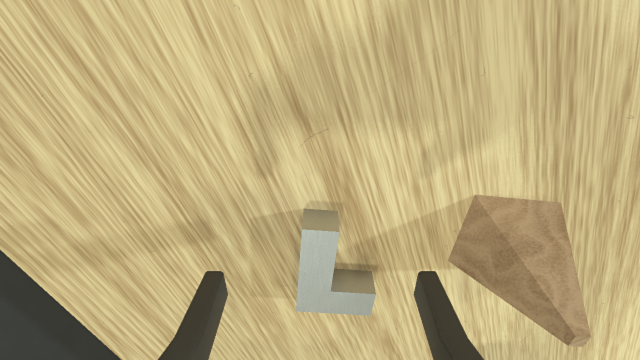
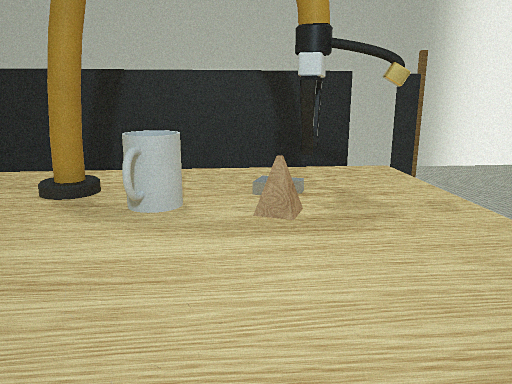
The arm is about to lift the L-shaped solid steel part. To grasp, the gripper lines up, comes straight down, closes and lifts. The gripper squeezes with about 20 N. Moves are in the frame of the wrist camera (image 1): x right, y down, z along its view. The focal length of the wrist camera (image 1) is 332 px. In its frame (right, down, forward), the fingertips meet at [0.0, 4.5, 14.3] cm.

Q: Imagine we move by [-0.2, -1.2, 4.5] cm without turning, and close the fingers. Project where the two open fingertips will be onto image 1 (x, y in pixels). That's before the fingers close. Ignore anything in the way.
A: [244, 238] and [388, 238]

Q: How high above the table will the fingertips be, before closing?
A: 2.3 cm

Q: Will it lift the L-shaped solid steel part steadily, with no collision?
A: No
